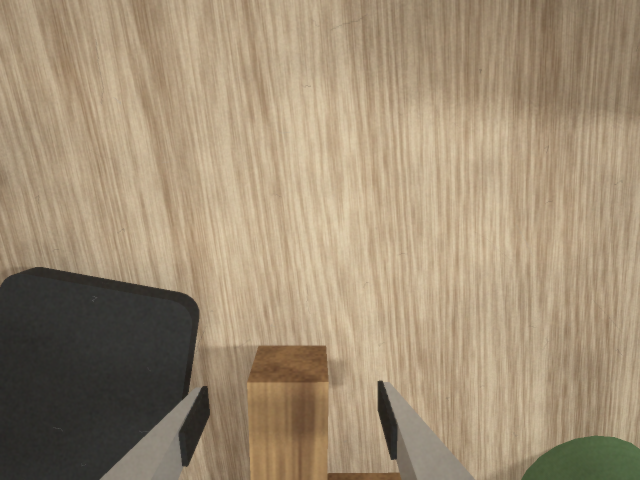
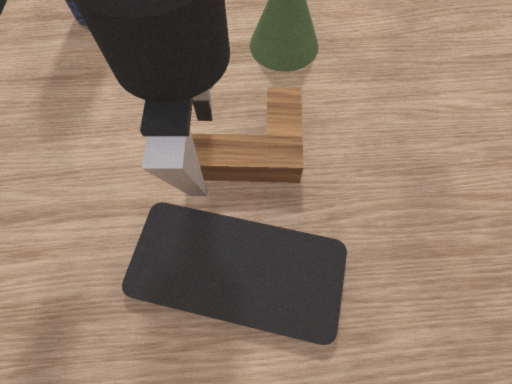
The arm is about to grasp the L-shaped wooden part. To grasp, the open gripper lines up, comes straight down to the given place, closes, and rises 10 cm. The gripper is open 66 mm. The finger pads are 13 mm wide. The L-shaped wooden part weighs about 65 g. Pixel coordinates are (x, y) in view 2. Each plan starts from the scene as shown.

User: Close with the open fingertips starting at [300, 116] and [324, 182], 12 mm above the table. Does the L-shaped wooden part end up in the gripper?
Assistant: No.

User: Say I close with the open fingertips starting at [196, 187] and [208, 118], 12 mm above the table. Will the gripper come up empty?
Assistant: No

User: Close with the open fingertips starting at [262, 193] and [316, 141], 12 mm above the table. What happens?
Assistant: It slips out as the fingers close.

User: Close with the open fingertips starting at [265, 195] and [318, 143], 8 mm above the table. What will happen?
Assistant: It slips out as the fingers close.

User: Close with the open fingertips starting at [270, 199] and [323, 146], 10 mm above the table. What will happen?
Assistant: It slips out as the fingers close.

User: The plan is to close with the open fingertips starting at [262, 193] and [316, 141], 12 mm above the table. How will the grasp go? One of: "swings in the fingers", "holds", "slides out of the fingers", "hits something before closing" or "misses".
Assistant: slides out of the fingers

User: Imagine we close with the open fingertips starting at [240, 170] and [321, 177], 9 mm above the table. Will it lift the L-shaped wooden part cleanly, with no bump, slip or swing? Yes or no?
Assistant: No

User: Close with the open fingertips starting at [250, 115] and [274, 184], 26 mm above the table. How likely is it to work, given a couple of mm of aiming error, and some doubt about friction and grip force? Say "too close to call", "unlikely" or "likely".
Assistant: too close to call
